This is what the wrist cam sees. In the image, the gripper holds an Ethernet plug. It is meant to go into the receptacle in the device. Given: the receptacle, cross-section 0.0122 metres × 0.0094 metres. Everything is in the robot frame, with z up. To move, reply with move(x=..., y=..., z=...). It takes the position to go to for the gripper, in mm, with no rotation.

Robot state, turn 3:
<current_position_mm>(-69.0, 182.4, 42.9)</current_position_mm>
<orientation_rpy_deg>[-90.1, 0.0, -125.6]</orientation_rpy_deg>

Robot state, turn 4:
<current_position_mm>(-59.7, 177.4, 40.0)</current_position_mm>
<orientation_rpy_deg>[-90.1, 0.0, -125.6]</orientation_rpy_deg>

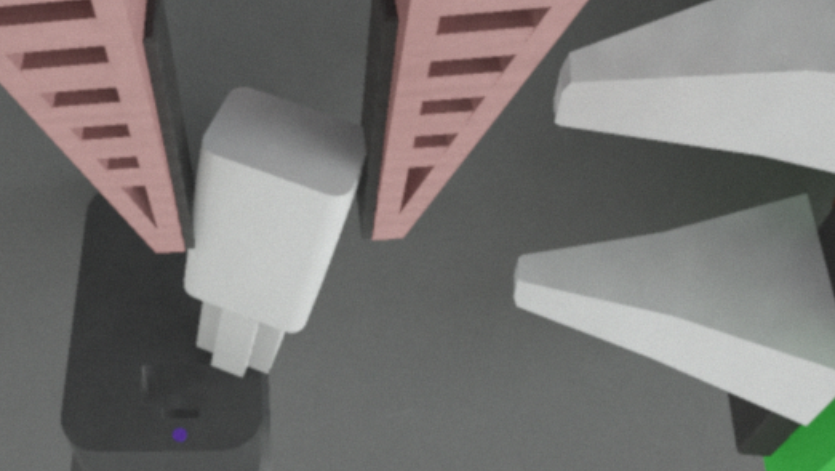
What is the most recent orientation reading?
[-90.1, 0.0, -125.6]
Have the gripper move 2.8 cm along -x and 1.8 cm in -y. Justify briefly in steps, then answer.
Now at (-59.7, 177.4, 40.0)
Move by (-28.0, -18.0, 0.0)
x: -59.7 - 28.0 = -87.7
y: 177.4 - 18.0 = 159.4
z: 40.0 + 0.0 = 40.0
Final answer: move(x=-87.7, y=159.4, z=40.0)
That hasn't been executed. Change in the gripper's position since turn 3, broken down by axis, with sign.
(9.3, -5.0, -2.9)
